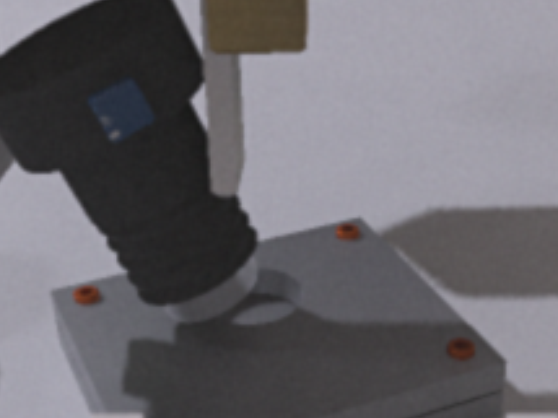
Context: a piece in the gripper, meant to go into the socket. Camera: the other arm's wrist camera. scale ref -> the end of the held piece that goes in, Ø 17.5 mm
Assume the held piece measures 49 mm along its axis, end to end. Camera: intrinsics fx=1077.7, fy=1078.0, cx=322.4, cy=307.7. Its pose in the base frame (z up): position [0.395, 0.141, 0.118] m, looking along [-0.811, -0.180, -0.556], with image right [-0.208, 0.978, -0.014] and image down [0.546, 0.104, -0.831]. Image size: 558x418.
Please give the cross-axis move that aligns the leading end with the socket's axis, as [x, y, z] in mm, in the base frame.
[-8.9, 4.1, 0.0]
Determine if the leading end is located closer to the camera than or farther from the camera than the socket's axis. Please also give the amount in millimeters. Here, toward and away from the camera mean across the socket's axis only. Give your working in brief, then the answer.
Leading end at [213, 291], socket at [251, 295]
Gap along the axis ≈ 6.0 mm
Pushed straight in, it lands at [215, 320]
Its miss has a component of 22.4 px closer to the camera
Scale that way ≈ 3.1 px/mm
Offset = 22.4 / 3.1 = 7.2 mm
Answer: closer, 7.2 mm
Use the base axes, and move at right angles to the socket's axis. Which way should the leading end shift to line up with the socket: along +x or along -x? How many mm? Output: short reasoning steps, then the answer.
Move right ≈ 6.7 mm, along [-0.31, 0.95, 0.00]
Move farther from the camera ≈ 7.2 mm, along [-0.95, -0.31, 0.00]
x: 6.7 × -0.31 + 7.2 × -0.95 = -8.9 mm
Answer: -x, 8.9 mm
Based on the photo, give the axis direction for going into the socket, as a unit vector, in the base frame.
[0.00, 0.00, -1.00]
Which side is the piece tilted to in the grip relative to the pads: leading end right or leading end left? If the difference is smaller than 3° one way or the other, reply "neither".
right
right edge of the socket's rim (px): [303, 291]
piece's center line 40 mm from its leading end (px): [98, 89]
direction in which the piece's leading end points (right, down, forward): [0.39, 0.76, 0.52]
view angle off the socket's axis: 57°
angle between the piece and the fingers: 23°
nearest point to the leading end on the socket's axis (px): [250, 266]
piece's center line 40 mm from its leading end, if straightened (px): [195, 69]
